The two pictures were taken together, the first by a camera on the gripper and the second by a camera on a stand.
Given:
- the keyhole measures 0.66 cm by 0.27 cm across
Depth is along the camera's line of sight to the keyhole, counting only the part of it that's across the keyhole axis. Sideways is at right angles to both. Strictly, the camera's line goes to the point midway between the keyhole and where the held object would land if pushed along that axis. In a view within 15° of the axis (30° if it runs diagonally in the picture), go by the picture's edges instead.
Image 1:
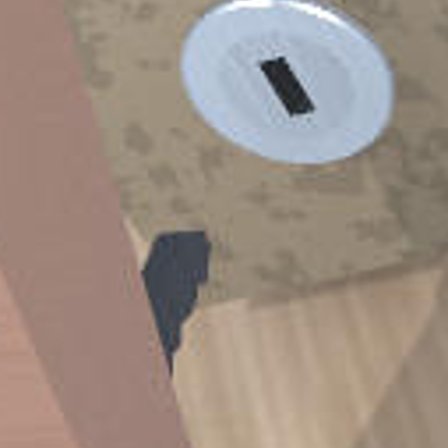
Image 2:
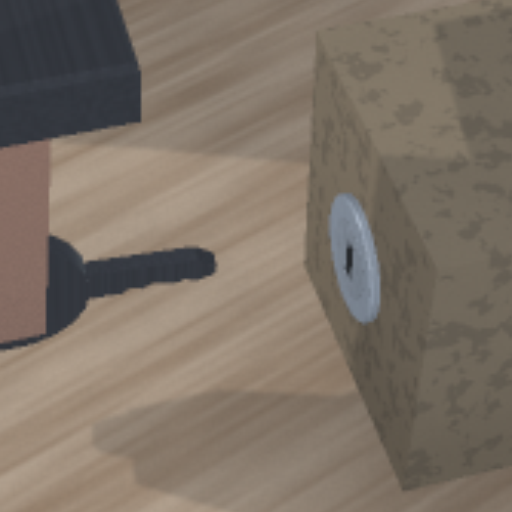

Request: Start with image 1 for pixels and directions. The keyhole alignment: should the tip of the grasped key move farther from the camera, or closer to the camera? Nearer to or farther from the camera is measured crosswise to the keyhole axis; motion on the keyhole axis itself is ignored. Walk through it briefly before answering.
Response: Image 1: leading end at (193, 239), keyhole at (287, 86)
Image 2: leading end at (214, 262), keyhole at (349, 259)
Let g be the gap along the axis, d the offset away from image 1's camera, and s the offset to the right in image 1
s ≈ -3.8 mm
In image 1 it looks 15.1 mm out along the axis: 0.64 g + 0.76 d + 0.01 s = 15.1
In image 2 it looks 19.8 mm out along the axis: 0.96 g + 0.27 d - 0.01 s = 19.8
Solving: g = 19.6 mm, d = 3.4 mm
=> Closer
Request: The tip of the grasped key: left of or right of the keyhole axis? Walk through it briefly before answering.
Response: Leading end at (193, 239), keyhole at (287, 86)
Gap along the axis ≈ 19.6 mm
Pushed straight in, it lands at (238, 99)
Its miss has a component of 42.6 px left
Scale that way ≈ 11.31 px/mm
Offset = 42.6 / 11.31 = 3.8 mm
=> Left
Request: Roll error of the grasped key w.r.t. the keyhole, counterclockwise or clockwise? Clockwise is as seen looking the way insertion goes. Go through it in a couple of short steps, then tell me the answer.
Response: Across its leading end, its midline runs from (179, 239) to (207, 238)
Matched to the keyhole, that would run from (181, 241) to (206, 236)
So it's rolled about 11° clockwise
=> Clockwise
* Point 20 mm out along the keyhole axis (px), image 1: (244, 229)
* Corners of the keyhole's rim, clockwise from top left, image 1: (257, 62), (283, 56), (316, 110), (291, 116)
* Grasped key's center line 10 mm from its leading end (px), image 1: (161, 316)
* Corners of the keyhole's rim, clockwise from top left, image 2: (347, 237), (353, 250), (350, 281), (345, 269)
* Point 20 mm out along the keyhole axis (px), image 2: (220, 286)
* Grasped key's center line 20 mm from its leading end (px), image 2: (82, 281)
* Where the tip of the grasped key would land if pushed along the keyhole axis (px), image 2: (338, 237)
